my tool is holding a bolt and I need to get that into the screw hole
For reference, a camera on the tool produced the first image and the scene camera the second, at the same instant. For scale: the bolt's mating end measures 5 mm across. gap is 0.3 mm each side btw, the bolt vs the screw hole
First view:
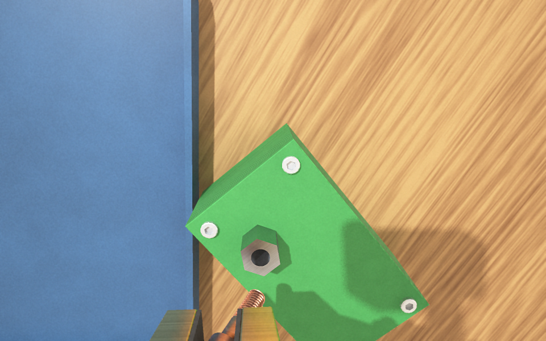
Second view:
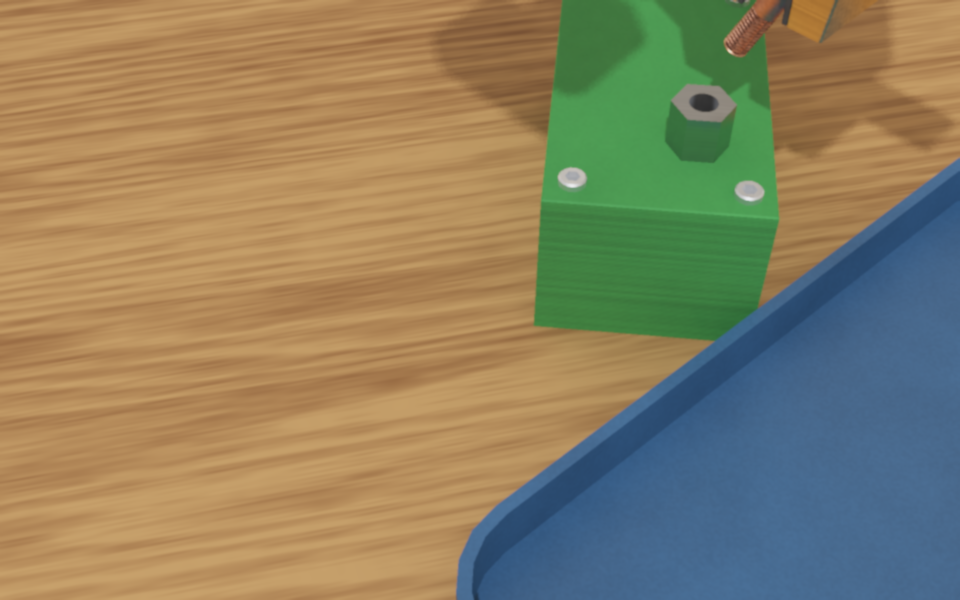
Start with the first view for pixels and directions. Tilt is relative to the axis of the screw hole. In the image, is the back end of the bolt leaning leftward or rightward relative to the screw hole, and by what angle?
Leftward, 24°
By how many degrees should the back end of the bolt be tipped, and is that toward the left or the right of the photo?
24°, toward the right.
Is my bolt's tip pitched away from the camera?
No.
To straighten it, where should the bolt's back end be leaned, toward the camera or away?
It should be leaned toward the camera.
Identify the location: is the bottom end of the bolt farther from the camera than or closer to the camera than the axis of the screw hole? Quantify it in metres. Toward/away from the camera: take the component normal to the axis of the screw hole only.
0.006 m farther
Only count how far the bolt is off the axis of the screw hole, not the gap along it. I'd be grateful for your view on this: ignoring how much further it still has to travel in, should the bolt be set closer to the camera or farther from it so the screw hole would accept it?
closer
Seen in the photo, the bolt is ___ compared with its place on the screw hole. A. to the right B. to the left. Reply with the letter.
B
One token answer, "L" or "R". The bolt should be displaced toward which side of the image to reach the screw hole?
R
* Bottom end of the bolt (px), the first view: (257, 296)
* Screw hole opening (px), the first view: (260, 257)
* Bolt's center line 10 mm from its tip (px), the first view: (240, 322)
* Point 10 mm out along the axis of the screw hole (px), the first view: (260, 276)
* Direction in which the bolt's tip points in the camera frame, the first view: [0.38, -0.35, 0.86]
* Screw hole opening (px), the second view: (703, 102)
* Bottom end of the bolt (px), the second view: (735, 47)
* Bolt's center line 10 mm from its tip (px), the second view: (764, 12)
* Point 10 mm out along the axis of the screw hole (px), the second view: (711, 59)
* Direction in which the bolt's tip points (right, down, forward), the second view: [-0.37, 0.46, 0.80]
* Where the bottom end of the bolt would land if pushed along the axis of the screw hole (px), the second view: (726, 91)
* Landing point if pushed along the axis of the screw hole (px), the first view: (257, 275)
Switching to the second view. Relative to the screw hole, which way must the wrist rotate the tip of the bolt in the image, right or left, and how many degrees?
Right, 24 degrees
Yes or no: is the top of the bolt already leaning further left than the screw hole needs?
no
